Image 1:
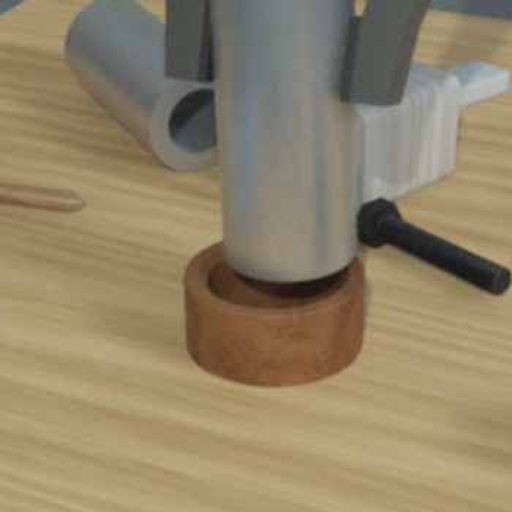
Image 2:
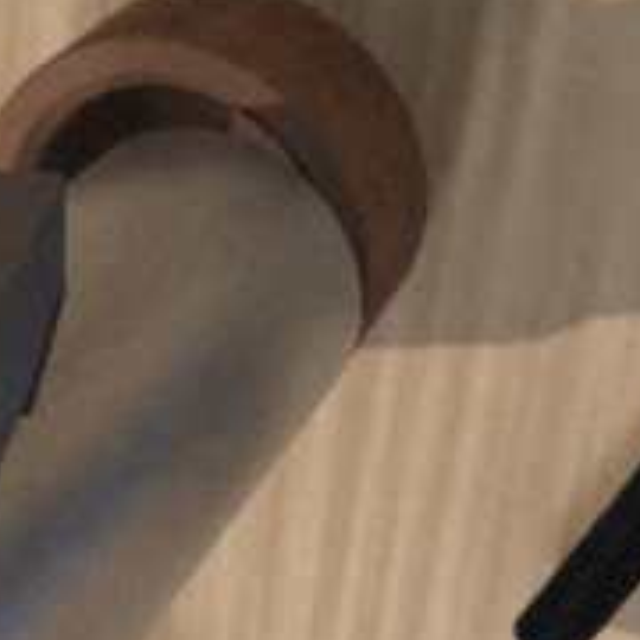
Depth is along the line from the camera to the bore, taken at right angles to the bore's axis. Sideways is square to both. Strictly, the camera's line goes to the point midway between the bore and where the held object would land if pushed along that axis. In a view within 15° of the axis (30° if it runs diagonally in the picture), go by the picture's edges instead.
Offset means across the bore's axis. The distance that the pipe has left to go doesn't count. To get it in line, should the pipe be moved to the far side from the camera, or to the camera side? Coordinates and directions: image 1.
To the camera side, 5.1 mm.
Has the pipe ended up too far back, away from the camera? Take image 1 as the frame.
Yes
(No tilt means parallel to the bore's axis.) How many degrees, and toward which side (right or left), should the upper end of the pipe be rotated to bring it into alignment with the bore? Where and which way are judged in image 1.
2° to the right
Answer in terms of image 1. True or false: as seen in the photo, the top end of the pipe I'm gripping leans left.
True
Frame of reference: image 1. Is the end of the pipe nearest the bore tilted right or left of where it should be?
right
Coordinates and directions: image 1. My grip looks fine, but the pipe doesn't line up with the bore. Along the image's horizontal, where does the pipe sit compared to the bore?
To the right of it.
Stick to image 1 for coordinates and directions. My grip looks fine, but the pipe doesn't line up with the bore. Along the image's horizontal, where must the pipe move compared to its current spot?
To the left of it.
